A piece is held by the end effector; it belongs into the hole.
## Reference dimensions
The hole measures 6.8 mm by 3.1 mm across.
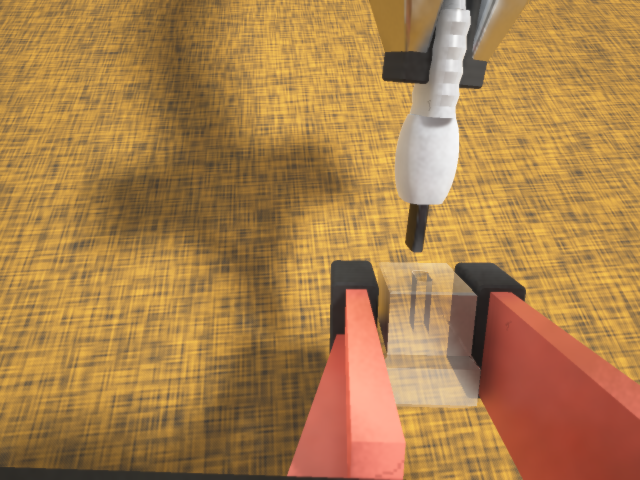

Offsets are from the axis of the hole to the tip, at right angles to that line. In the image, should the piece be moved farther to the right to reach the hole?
Yes
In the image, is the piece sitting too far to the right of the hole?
No
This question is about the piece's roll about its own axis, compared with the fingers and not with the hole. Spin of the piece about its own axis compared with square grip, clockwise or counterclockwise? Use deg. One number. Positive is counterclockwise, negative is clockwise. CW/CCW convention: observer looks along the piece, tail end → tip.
-21
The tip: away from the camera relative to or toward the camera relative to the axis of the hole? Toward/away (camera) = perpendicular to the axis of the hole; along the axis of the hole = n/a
Away
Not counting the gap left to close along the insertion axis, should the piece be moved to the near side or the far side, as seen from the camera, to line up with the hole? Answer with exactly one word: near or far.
near
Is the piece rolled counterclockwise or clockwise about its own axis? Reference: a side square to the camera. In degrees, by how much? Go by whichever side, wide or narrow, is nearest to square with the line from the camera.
21° counterclockwise
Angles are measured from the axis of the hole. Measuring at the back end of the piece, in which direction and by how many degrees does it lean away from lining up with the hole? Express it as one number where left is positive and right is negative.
-4°
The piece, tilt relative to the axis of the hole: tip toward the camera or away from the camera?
Away
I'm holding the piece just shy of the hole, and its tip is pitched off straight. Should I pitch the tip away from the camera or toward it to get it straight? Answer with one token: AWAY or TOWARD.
TOWARD
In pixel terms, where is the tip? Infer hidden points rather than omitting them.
x=413, y=247
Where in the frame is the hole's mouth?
x=422, y=275
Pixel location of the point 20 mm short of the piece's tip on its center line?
x=425, y=160
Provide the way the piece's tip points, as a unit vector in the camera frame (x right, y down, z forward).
[-0.05, 0.94, 0.35]
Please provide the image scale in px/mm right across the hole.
5.0
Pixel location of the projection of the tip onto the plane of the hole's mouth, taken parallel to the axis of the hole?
x=412, y=260
